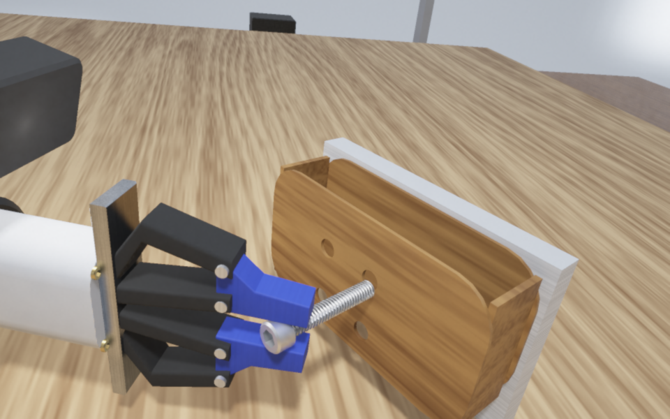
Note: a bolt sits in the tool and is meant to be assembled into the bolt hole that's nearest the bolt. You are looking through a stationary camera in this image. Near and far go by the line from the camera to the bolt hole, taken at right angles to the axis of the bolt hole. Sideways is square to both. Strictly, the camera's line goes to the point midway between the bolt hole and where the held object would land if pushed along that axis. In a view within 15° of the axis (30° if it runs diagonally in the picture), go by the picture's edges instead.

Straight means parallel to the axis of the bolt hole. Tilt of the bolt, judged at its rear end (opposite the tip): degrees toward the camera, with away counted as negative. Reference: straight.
2°
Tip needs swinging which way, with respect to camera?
Toward the camera.
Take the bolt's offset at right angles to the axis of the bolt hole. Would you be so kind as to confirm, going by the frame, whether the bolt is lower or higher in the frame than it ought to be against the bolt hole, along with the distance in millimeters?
Lower, 3.0 mm
